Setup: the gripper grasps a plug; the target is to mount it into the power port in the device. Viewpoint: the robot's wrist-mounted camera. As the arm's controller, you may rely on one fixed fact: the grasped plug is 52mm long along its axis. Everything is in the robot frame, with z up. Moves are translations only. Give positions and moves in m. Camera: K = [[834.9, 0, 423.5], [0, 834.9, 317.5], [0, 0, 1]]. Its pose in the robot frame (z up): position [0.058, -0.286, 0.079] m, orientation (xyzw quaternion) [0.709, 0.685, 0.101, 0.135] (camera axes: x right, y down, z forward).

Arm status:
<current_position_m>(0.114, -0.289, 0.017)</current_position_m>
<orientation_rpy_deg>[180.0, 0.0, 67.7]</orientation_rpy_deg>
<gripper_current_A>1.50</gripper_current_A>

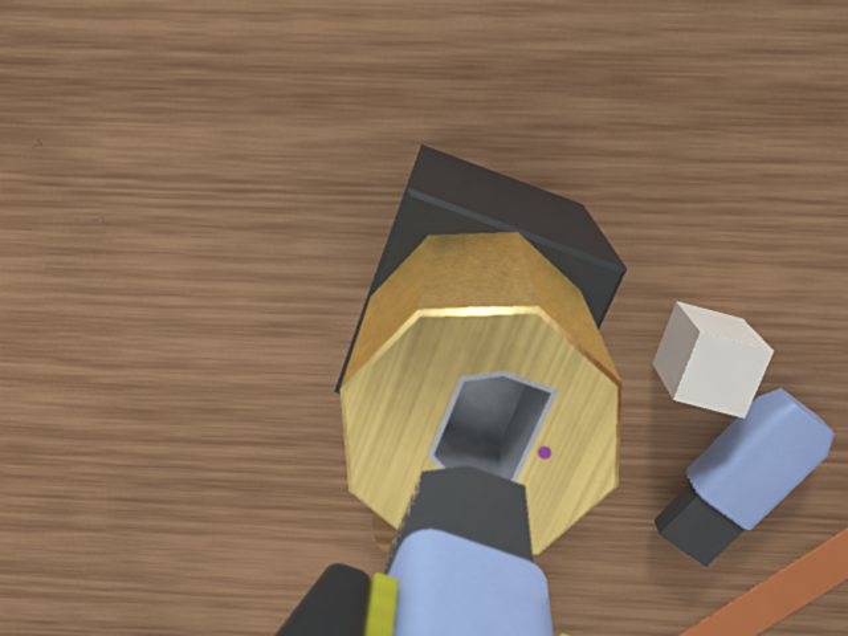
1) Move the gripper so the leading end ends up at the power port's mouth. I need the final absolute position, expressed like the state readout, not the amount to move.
(0.114, -0.284, -0.008)

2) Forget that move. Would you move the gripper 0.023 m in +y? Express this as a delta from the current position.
(0.000, 0.023, 0.000)

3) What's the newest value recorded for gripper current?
1.50 A
